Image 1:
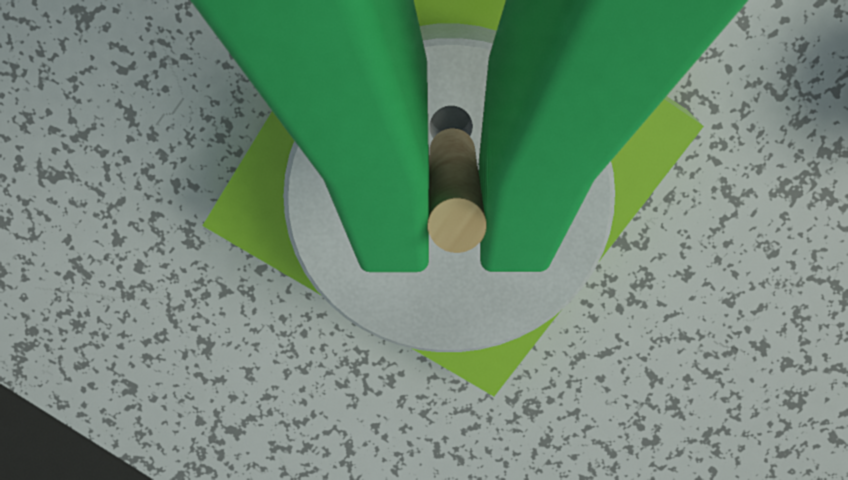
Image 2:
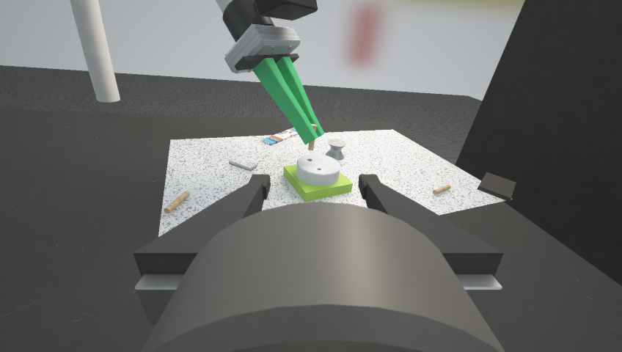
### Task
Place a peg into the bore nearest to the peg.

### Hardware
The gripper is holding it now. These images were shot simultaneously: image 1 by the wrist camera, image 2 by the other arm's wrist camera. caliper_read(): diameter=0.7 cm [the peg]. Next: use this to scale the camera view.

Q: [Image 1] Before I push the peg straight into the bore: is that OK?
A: Yes. It's lined up and straight, so push it straight in.
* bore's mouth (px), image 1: (451, 126)
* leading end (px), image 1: (452, 150)
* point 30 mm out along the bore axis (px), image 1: (454, 180)
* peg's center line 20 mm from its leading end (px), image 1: (454, 191)
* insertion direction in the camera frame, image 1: [0.01, -0.36, 0.93]
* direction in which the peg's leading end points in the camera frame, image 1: [0.01, -0.36, 0.93]
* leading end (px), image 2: (310, 149)
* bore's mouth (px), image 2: (309, 159)
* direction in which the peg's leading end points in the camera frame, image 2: [-0.11, 0.87, 0.49]
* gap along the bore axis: 15 mm
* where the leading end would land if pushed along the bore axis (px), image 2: (309, 159)
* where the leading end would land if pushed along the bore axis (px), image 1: (450, 126)
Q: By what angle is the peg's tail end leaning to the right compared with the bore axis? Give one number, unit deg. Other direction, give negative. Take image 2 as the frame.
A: 0
